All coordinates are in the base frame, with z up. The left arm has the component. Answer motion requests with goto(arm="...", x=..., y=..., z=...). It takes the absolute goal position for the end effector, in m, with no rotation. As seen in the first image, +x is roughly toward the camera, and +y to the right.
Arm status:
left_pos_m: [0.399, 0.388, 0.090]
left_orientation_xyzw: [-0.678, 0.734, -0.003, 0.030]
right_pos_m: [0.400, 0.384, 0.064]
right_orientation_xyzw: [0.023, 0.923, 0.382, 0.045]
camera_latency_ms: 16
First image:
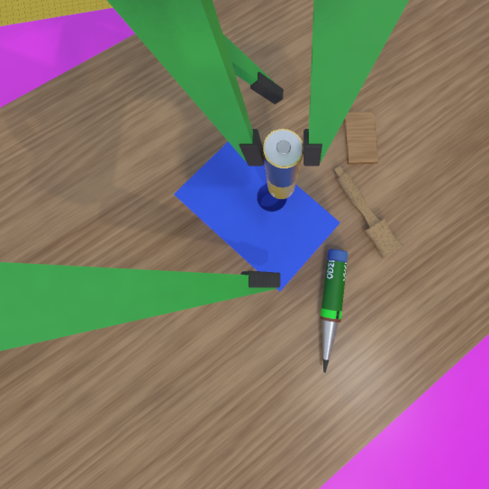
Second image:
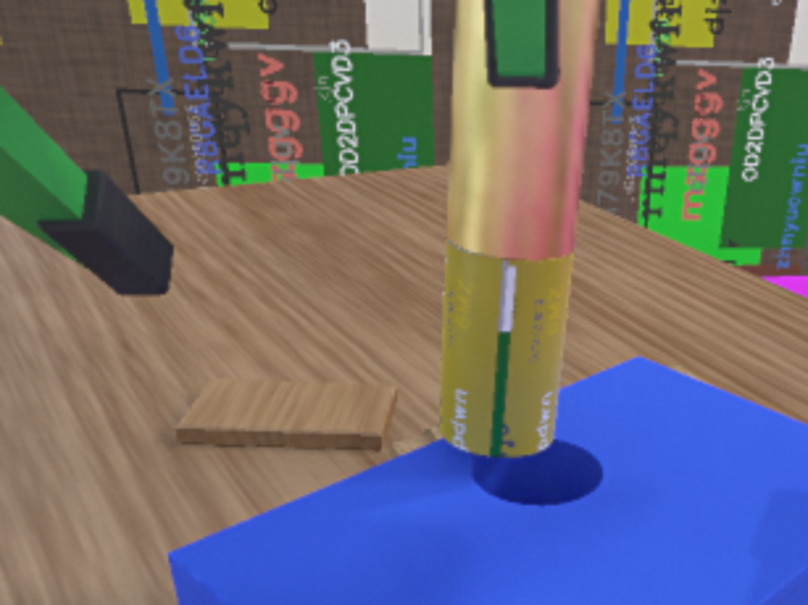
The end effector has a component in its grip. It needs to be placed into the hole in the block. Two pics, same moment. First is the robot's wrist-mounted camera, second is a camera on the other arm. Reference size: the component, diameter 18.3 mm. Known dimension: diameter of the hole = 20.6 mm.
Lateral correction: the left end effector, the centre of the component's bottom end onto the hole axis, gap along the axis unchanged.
goto(arm="left", x=0.405, y=0.381, z=0.090)
